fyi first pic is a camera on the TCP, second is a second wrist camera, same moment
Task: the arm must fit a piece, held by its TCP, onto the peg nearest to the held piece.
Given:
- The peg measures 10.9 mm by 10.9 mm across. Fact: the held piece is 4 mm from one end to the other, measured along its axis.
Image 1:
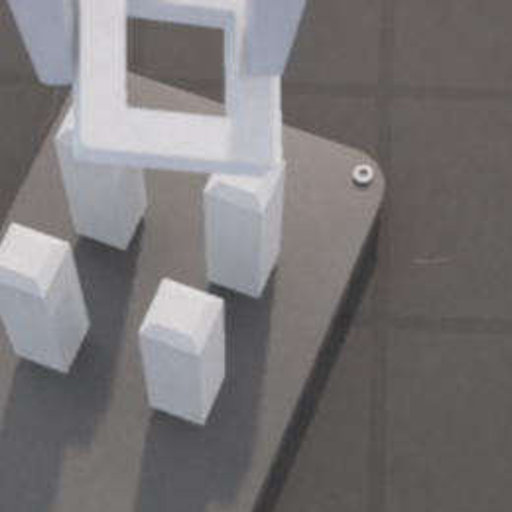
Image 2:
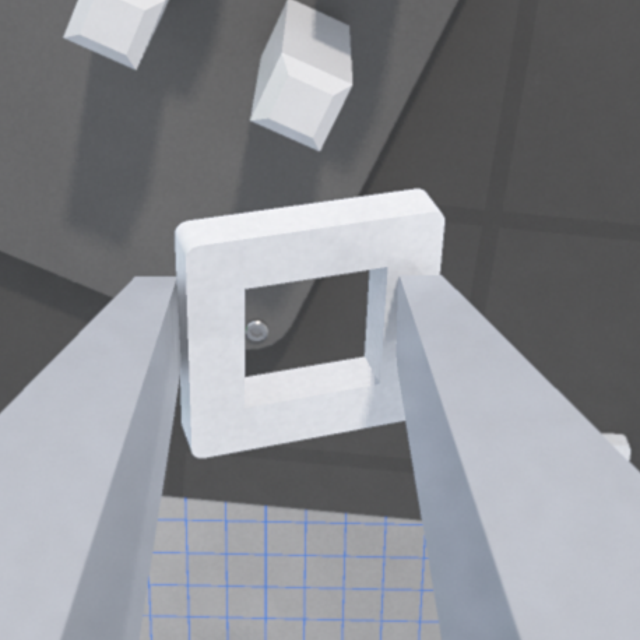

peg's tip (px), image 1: (180, 311)
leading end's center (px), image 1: (171, 74)
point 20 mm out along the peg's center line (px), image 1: (175, 255)
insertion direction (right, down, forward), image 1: [0.04, 0.31, 0.95]
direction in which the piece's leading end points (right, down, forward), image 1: [-0.28, 0.15, 0.95]
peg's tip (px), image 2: (300, 106)
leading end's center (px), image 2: (301, 311)
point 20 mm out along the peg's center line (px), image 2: (297, 154)
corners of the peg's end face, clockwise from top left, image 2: (288, 75), (333, 95), (312, 137), (268, 118)
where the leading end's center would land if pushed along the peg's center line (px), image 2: (309, 105)
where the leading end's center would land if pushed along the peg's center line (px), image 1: (188, 309)
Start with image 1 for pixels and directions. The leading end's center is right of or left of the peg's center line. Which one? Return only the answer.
right
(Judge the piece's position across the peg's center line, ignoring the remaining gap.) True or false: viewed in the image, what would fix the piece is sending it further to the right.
False
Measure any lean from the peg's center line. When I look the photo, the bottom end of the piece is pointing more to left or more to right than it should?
left
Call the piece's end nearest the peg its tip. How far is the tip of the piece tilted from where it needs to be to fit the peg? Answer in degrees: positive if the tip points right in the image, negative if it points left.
-18°
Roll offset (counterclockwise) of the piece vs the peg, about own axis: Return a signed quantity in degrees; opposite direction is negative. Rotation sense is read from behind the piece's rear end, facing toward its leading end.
25
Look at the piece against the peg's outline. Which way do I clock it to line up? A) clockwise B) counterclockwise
A
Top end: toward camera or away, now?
toward
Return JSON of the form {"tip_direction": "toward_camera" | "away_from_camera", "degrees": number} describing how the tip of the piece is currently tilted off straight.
{"tip_direction": "away_from_camera", "degrees": 10}
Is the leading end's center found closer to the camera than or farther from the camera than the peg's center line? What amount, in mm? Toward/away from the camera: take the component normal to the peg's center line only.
farther, 0.2 mm
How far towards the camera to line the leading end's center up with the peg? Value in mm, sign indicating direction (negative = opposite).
0.2
